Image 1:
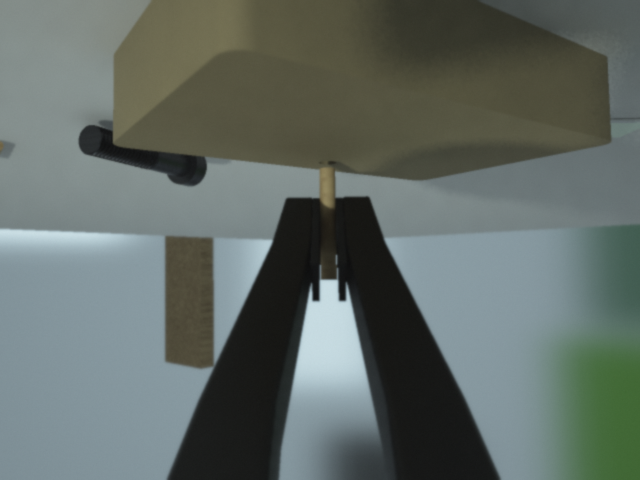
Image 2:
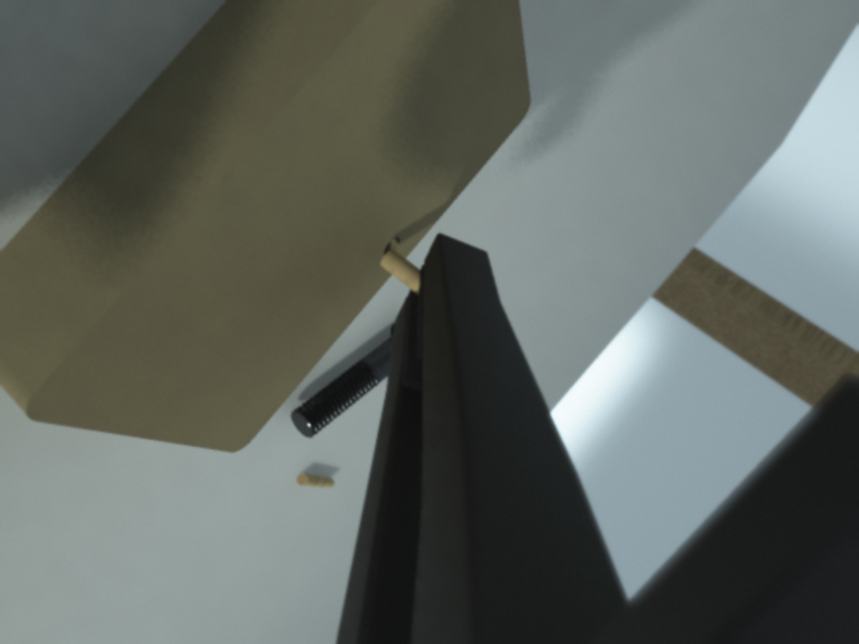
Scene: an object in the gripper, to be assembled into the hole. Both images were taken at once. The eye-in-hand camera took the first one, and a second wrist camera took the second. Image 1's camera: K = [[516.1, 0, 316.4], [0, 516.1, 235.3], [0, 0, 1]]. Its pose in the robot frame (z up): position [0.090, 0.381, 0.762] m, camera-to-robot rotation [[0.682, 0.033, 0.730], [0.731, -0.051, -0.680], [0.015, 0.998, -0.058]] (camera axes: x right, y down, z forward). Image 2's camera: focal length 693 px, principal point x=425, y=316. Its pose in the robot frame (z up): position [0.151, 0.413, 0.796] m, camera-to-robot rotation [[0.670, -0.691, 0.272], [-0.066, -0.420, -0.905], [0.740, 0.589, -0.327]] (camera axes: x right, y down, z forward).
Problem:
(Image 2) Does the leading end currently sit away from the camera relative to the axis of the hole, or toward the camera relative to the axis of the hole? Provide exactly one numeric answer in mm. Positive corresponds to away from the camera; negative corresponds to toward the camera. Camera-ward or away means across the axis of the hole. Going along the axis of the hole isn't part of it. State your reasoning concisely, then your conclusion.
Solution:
Image 2: leading end at x=387, y=257, hole at x=391, y=246
Image 1: leading end at x=327, y=169, hole at x=327, y=162
Let g be the gap along the axis, d the offset away from image 2's camera, and s the offset downward in image 2
s ≈ 2.4 mm
In image 2 it looks 0.7 mm out along the axis: 0.91 g + 0.42 d = 0.7
In image 1 it looks -0.2 mm across the axis (right is positive): -0.49 d - 0.87 s = -0.2
Solving: g = 2.5 mm, d = -3.9 mm
Final answer: -3.9

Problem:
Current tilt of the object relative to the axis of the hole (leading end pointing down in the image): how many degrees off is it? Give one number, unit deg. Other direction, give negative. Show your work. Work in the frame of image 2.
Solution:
Leading end at x=387, y=257
10 mm back along its center line: x=423, y=285
If it were straight, that would be at x=423, y=285
The difference has a component of 0.0 px up in the image
At about 4.97 px/mm, that's 0.0 / 4.97 = 0.0 mm
Its back end leans asin(0.0 / 10) = 0° that way
Final answer: 0

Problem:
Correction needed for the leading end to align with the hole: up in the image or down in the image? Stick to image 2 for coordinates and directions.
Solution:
Up
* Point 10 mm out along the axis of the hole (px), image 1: x=328, y=198
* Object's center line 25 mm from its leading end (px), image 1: x=328, y=262
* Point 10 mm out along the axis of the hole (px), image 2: x=426, y=273
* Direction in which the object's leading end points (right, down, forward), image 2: [-0.74, -0.59, 0.33]
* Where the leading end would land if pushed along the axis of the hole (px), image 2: x=378, y=250
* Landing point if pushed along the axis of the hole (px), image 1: x=327, y=159
